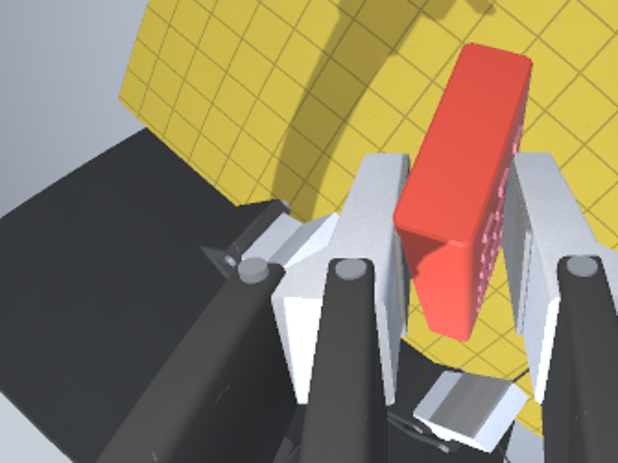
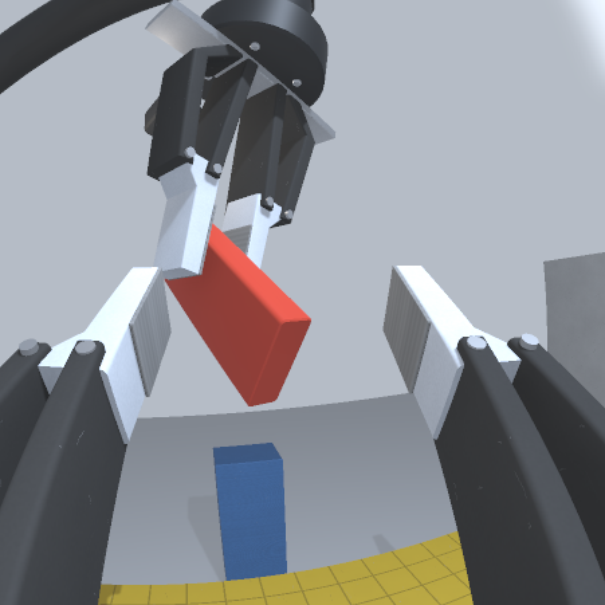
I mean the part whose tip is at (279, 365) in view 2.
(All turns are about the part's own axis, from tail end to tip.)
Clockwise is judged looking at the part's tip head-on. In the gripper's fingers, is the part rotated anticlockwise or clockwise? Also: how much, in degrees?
Anticlockwise, 20°

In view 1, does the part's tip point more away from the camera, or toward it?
Away

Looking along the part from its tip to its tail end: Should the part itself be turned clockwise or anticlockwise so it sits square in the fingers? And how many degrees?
Clockwise, 20°
